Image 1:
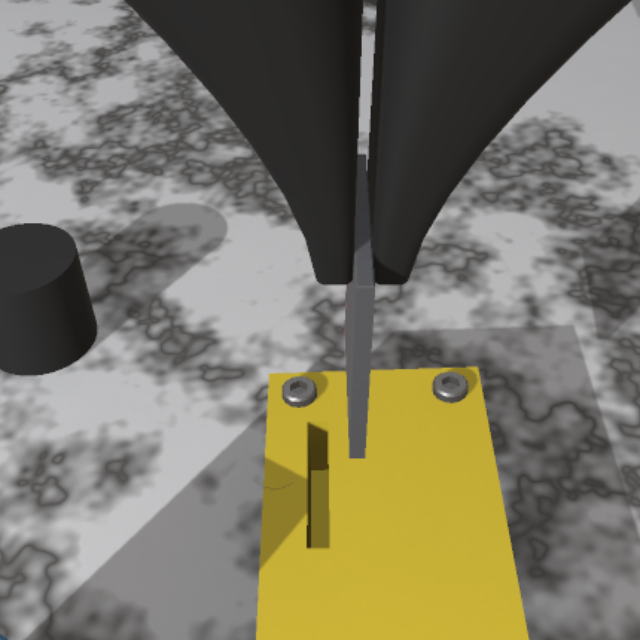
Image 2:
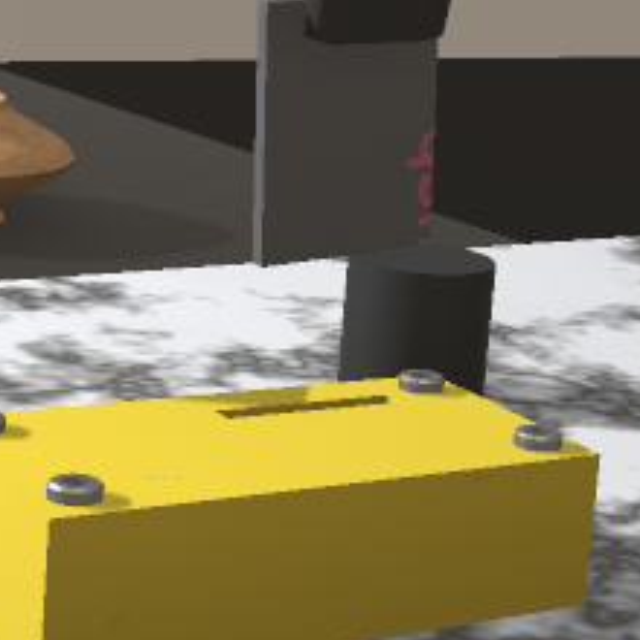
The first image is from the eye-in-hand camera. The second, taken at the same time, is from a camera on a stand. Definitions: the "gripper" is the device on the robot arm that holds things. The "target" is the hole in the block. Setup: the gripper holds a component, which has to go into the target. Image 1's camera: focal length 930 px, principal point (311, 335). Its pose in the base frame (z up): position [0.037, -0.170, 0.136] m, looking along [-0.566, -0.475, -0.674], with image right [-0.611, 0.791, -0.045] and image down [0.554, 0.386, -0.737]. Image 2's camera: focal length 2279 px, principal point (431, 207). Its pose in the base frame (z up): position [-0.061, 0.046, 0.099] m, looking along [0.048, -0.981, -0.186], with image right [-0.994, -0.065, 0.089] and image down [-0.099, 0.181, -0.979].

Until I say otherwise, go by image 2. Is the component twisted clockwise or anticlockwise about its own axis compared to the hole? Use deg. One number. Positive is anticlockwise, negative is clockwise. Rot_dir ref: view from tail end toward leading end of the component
0
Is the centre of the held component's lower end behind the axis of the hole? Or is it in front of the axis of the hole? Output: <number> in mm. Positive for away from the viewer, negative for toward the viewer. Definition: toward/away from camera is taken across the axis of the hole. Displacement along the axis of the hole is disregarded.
-5.5
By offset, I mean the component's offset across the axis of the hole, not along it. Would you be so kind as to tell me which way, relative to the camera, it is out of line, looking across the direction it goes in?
Toward the camera
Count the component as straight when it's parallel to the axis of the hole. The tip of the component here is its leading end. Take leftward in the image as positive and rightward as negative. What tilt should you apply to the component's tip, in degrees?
3°
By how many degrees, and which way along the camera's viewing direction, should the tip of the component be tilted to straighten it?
4° toward the camera
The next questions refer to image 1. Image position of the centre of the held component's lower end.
(354, 389)
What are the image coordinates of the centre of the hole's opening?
(318, 480)
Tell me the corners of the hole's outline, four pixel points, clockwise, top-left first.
(307, 421), (327, 421), (329, 548), (306, 548)
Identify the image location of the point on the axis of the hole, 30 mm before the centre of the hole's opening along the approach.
(309, 341)
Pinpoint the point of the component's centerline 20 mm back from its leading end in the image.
(358, 288)
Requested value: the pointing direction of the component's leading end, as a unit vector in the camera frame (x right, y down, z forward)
[0.01, 0.68, 0.73]
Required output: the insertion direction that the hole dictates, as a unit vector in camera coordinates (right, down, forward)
[0.04, 0.74, 0.67]
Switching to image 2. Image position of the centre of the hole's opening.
(309, 406)
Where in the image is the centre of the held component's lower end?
(342, 253)
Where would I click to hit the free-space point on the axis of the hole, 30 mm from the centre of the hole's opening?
(328, 172)
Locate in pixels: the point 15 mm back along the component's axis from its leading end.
(346, 134)
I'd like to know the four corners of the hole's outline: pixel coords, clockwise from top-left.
(214, 410), (386, 394), (400, 402), (228, 418)
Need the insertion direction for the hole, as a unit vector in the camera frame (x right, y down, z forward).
[-0.09, 0.98, 0.19]
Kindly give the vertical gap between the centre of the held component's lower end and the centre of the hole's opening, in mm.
21.1
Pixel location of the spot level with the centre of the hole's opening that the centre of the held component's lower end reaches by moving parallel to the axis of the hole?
(329, 420)
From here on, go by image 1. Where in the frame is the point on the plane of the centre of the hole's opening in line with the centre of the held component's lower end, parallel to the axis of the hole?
(356, 483)
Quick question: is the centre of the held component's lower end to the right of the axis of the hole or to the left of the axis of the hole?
right
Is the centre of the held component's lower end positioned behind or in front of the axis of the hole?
in front
